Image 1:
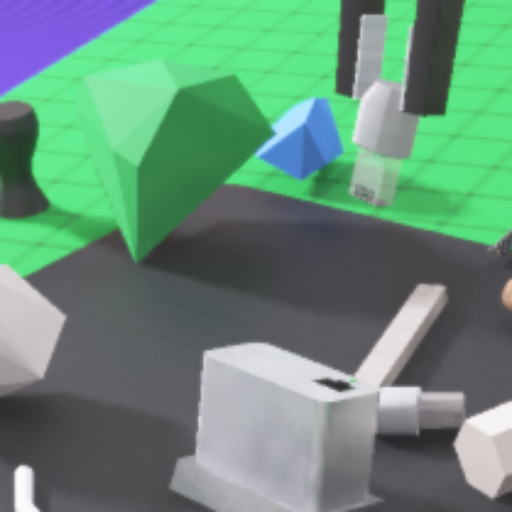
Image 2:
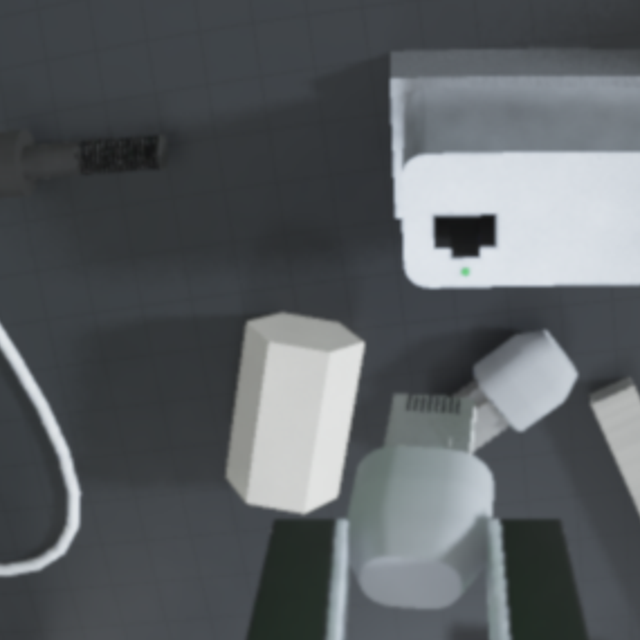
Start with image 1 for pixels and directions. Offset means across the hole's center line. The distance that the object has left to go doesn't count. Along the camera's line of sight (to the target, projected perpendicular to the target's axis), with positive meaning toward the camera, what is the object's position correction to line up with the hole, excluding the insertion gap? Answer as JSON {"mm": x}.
{"mm": -4.6}
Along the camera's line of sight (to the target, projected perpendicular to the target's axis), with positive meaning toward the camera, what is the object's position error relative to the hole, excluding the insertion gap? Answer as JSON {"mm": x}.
{"mm": 4.6}
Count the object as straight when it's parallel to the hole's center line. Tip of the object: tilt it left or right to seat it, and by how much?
Right by 6°
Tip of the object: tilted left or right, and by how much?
Left by 6°
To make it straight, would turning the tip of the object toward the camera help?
Yes
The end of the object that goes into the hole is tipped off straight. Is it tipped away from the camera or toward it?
away
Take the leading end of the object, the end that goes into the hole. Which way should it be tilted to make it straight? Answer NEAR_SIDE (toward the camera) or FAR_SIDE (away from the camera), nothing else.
NEAR_SIDE
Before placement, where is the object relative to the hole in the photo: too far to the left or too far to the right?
It's too far to the right.
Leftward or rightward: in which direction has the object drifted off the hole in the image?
Rightward
